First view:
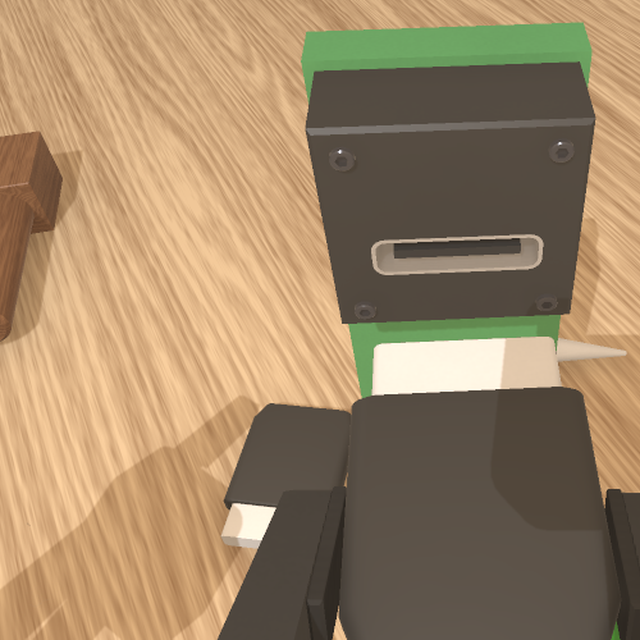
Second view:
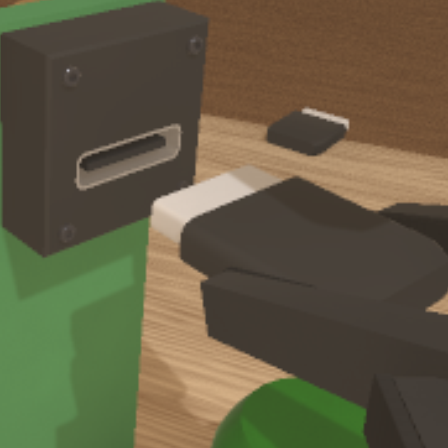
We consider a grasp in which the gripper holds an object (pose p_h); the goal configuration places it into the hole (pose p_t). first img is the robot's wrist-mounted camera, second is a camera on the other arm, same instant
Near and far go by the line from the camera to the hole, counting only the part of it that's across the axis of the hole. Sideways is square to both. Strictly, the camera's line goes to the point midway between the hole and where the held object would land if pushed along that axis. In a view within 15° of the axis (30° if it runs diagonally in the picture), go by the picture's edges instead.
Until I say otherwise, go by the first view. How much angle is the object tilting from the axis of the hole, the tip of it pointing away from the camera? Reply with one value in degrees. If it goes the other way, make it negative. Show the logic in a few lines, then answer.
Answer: If it were straight, the object would be seen about 52° from end-on
It's seen about 52° from end-on
Its back end leans 52 - 52 = 0°
So: 0
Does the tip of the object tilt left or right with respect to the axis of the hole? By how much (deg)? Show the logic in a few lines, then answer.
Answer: Tip at [464, 352]
30 mm back along its center line: [474, 515]
If it were straight, that would be at [474, 516]
The difference has a component of 0.1 px right
At about 6.92 px/mm, that's 0.1 / 6.92 = 0.0 mm
Its back end leans asin(0.0 / 30) = 0° that way
So: 0°
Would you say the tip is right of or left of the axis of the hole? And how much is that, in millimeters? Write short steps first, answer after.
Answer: Tip at [464, 352], hole at [457, 255]
Gap along the axis ≈ 23.6 mm
Pushed straight in, it lands at [458, 255]
Its miss has a component of 0.9 px right
Scale that way ≈ 5.2 px/mm
Offset = 0.9 / 5.2 = 0.2 mm
So: Right, 0.2 mm
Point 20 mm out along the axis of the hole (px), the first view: [462, 335]
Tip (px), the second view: [202, 195]
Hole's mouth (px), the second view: [130, 155]
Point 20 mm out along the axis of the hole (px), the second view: [190, 188]
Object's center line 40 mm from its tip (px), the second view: [357, 279]
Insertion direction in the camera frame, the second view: [-0.61, -0.33, 0.72]
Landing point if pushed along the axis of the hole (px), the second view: [131, 156]
